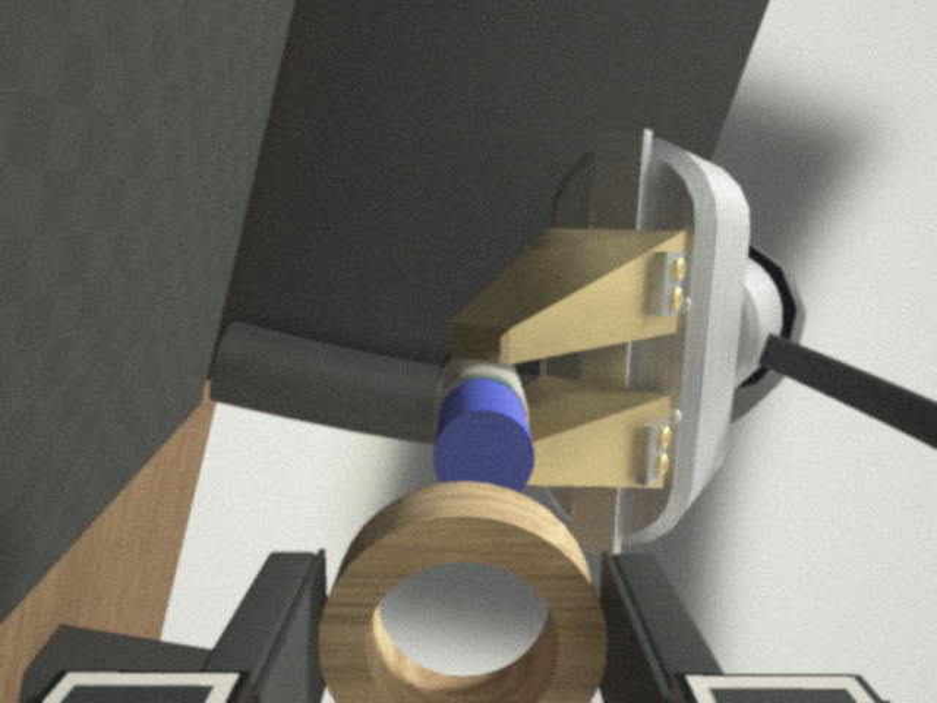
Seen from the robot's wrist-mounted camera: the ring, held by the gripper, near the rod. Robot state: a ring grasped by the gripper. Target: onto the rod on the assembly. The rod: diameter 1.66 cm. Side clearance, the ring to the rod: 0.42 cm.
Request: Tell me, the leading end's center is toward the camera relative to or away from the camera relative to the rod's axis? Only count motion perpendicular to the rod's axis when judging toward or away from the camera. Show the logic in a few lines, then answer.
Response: Leading end at (463, 600), rod at (484, 458)
Gap along the axis ≈ 14.3 mm
Pushed straight on, it lands at (464, 550)
Its miss has a component of 90.8 px away from the camera
Scale that way ≈ 5.63 px/mm
Offset = 90.8 / 5.63 = 16.1 mm
Answer: away
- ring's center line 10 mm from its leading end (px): (463, 646)
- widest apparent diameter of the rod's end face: 102 px
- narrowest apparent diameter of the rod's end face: 95 px
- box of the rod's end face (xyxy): [433, 410, 534, 505]
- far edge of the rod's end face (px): (485, 506)
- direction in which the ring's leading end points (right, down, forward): [-0.01, -0.20, 0.98]
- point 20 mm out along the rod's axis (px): (488, 515)
